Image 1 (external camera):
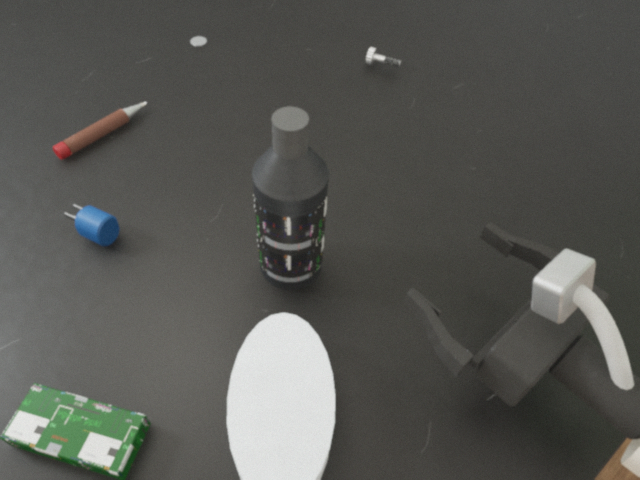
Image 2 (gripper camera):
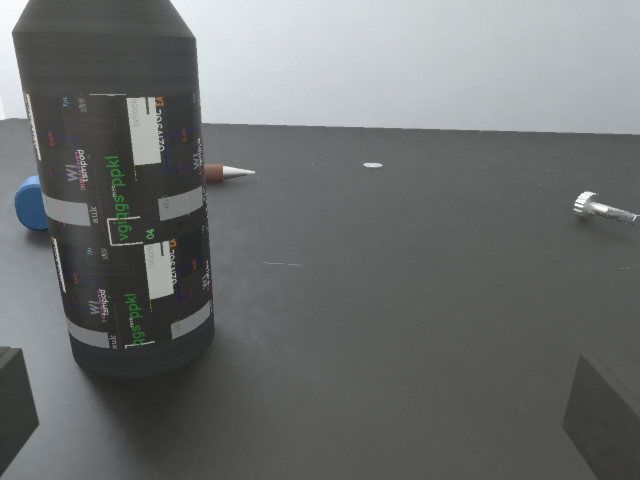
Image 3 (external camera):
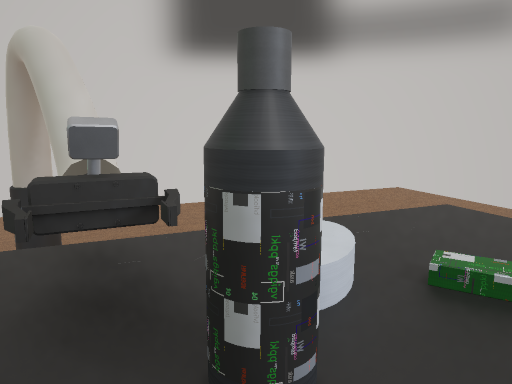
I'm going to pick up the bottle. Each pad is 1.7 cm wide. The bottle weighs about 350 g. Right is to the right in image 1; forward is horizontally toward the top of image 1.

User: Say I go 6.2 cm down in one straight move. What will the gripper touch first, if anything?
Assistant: The table
